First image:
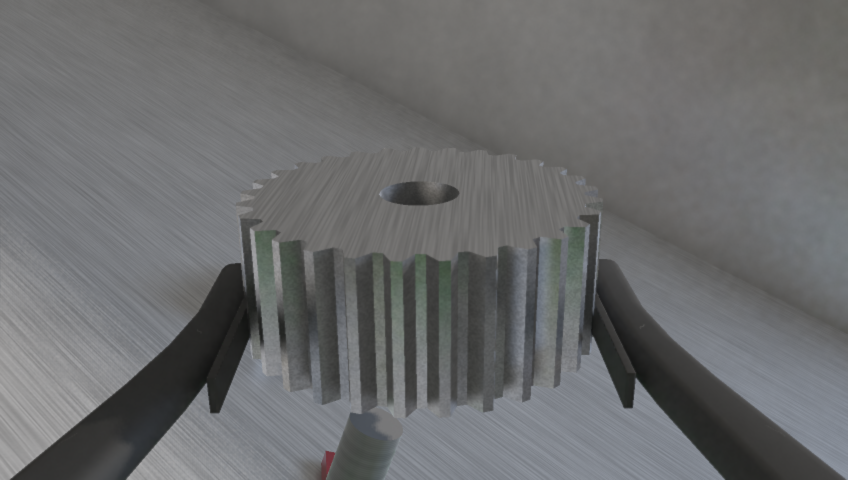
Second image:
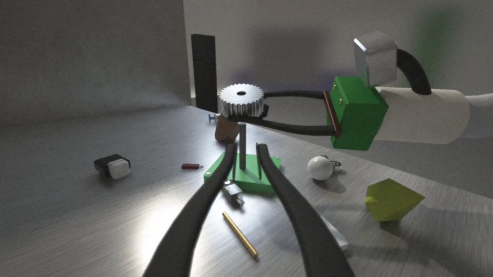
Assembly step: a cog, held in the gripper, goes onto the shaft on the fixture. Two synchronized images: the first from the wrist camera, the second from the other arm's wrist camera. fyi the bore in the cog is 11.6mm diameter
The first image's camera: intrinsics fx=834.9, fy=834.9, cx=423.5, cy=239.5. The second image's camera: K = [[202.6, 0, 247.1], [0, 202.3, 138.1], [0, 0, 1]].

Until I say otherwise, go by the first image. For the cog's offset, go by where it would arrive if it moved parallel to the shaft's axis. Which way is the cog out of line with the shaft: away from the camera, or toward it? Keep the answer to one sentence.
It is out of line away from the camera.
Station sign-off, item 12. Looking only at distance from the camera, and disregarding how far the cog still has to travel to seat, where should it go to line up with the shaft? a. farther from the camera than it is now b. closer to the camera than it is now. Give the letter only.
b
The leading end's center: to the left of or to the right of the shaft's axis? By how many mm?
Right, 1 mm
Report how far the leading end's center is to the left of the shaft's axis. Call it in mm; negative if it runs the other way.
-1
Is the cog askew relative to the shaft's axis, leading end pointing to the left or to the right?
Right
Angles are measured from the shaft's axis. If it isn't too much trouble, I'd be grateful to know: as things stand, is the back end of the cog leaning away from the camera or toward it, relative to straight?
Toward
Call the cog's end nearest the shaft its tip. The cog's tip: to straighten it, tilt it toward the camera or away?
Toward, by 4°.
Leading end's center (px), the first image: (420, 324)
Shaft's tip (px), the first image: (376, 422)
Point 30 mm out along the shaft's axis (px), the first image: (439, 257)
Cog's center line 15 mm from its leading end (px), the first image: (419, 233)
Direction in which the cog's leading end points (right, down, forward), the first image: [0.01, 0.93, 0.36]
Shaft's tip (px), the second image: (242, 123)
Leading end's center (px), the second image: (242, 109)
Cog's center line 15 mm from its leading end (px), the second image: (241, 98)
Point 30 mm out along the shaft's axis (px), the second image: (242, 99)
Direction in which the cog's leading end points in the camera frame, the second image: [0.02, 0.77, 0.63]
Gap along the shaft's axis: 18 mm
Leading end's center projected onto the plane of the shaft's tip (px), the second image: (242, 123)
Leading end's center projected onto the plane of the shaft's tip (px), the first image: (383, 421)
